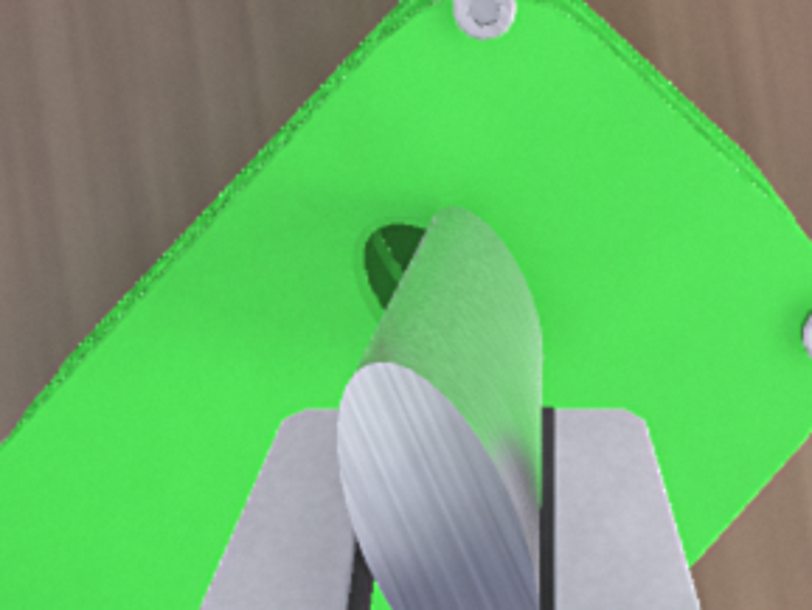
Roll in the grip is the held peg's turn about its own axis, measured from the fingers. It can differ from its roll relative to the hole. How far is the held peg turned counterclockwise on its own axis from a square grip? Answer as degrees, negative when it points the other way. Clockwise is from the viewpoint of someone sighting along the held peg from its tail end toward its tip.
25.8

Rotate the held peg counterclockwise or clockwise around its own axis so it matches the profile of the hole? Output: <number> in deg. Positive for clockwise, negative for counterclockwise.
-21.2

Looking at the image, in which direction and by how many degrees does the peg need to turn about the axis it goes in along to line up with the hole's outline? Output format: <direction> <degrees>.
counterclockwise 21.2

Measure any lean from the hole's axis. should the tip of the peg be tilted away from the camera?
no

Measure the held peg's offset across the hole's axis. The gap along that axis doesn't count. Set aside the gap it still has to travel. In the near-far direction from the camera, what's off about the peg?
It's too near the camera.

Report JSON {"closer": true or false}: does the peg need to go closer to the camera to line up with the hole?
{"closer": false}

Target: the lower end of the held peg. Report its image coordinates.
[484, 299]

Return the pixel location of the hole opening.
[447, 307]

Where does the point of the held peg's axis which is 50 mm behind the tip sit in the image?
[454, 444]

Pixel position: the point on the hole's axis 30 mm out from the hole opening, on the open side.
[433, 424]

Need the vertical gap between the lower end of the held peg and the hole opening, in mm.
2.7 mm

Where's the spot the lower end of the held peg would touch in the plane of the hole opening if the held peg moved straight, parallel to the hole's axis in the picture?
[484, 290]
